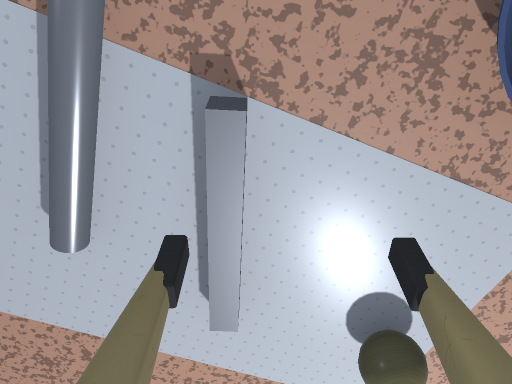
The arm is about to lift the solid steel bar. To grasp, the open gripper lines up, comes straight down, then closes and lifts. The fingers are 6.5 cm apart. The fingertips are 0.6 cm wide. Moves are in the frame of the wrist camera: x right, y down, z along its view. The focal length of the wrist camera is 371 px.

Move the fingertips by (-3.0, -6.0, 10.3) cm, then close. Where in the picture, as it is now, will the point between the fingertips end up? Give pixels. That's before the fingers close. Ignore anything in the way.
(224, 121)

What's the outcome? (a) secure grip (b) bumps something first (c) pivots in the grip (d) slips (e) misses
c
